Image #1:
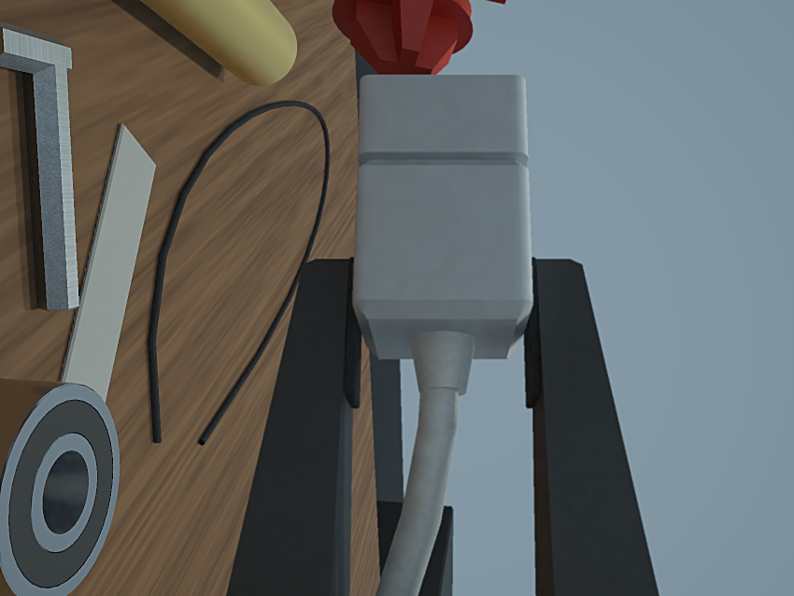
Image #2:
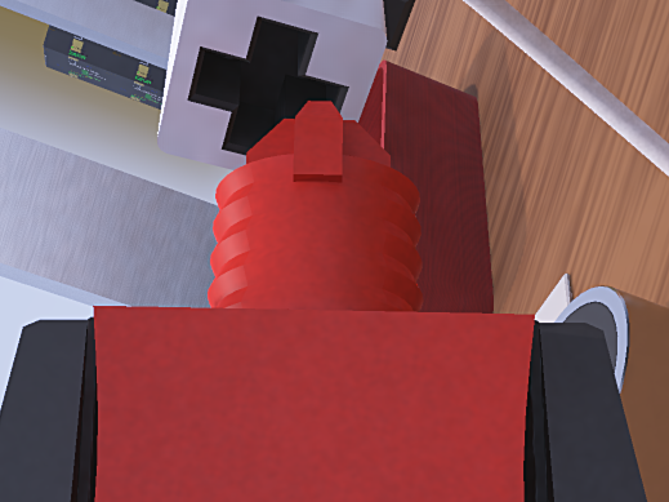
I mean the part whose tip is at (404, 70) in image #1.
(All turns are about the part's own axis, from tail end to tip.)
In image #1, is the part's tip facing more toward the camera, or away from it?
toward
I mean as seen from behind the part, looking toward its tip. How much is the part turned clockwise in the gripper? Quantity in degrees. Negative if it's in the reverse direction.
0
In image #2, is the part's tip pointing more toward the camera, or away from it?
away
